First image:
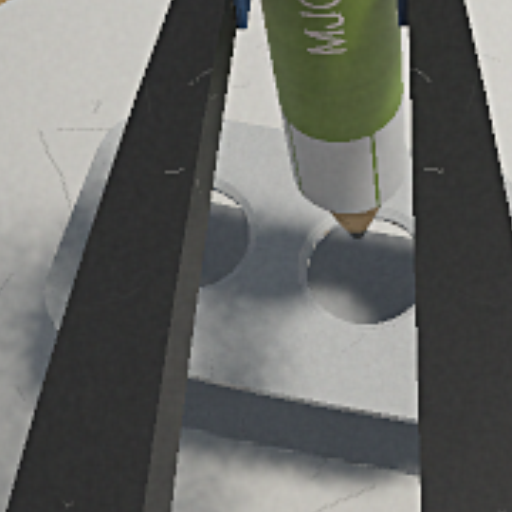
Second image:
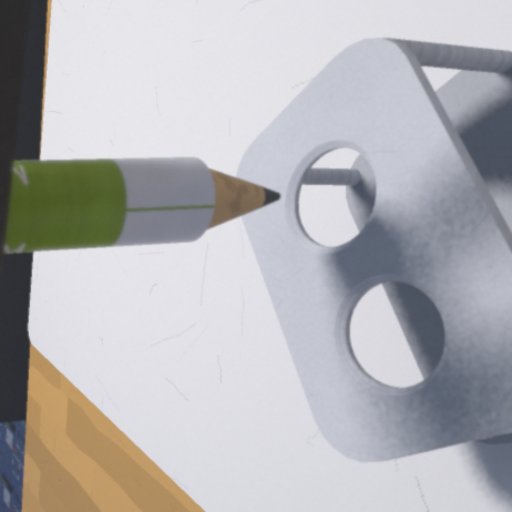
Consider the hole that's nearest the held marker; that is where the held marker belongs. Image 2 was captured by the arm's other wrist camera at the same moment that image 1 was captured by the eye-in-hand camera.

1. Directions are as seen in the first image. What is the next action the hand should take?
Swing the held marker's rear end 3 degrees toward the camera, pivoting on its leading end. Then guide it straight in.
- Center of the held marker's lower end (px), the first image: (358, 234)
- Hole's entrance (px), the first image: (366, 266)
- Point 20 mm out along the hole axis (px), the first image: (361, 219)
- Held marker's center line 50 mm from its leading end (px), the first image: (337, 63)
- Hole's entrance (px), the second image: (327, 198)
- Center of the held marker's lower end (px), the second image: (277, 196)
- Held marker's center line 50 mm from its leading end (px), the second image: (77, 204)
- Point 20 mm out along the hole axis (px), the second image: (258, 197)
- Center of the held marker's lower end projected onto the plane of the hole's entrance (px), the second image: (332, 197)
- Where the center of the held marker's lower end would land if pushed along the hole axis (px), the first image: (362, 271)
